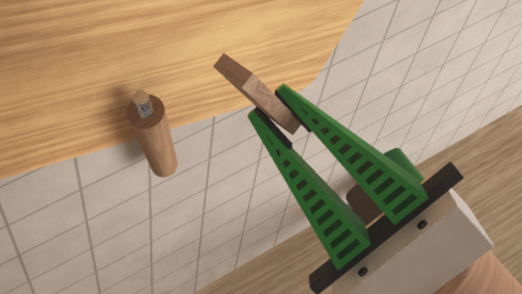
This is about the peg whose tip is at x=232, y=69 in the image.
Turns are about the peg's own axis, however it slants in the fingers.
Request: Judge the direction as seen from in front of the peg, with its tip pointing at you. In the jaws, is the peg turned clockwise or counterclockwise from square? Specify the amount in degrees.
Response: Counterclockwise, 16°

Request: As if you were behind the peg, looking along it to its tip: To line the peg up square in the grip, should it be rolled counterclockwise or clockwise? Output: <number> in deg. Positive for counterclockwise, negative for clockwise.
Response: 16

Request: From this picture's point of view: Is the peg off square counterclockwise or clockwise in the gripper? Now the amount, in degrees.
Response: Counterclockwise, 16°

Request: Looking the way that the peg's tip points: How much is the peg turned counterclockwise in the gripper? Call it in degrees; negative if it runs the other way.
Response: -16
